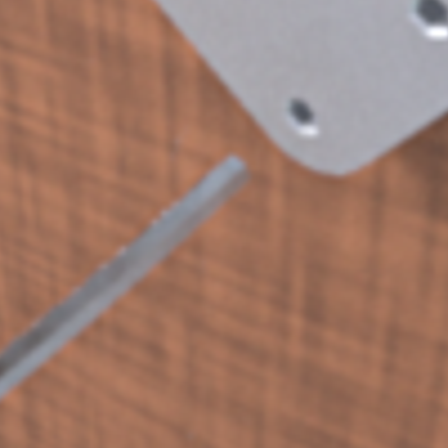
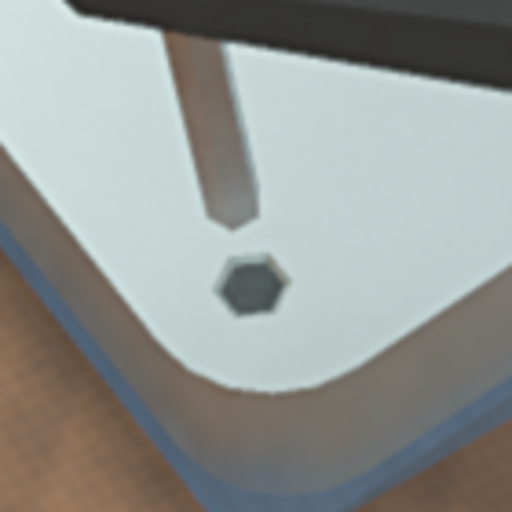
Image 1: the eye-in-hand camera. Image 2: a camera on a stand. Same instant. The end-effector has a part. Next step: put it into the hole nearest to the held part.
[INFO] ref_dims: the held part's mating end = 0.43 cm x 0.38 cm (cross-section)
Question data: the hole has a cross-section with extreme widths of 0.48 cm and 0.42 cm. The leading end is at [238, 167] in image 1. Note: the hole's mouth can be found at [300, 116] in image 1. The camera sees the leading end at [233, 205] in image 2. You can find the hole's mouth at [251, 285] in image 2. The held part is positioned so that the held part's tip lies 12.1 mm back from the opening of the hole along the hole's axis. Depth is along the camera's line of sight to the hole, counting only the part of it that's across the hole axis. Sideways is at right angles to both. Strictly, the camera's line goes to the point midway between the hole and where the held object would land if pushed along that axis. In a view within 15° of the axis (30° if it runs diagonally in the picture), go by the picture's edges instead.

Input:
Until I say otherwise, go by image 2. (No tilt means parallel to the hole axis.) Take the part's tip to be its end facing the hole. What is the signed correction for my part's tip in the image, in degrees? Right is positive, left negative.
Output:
-2°
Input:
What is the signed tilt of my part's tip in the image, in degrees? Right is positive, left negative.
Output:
2°
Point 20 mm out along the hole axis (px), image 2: [233, 154]
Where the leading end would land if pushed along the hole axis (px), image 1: [297, 114]
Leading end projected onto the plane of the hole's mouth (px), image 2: [245, 283]
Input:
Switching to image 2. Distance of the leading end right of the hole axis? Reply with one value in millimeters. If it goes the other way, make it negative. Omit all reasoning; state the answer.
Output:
-0.5
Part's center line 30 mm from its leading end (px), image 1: [62, 322]
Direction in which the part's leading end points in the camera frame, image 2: [0.15, 0.44, 0.88]
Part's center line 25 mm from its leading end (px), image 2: [196, 46]
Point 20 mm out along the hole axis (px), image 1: [199, 206]
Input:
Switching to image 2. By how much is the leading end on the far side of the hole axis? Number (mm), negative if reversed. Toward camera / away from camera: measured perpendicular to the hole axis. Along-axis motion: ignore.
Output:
0.2
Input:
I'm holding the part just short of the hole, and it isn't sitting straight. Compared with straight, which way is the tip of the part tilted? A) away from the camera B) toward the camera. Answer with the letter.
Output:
A
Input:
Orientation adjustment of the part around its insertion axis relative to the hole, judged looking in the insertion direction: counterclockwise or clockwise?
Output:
clockwise
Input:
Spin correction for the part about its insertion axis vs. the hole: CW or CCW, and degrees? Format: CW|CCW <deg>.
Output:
CW 24
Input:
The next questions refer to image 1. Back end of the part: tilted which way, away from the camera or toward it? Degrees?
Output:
Away from the camera, 3°
